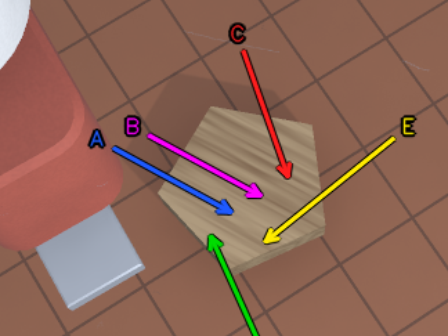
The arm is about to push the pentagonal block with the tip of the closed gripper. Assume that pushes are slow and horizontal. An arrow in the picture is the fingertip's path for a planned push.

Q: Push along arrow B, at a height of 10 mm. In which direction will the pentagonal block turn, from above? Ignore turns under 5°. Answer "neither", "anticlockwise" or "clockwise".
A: neither
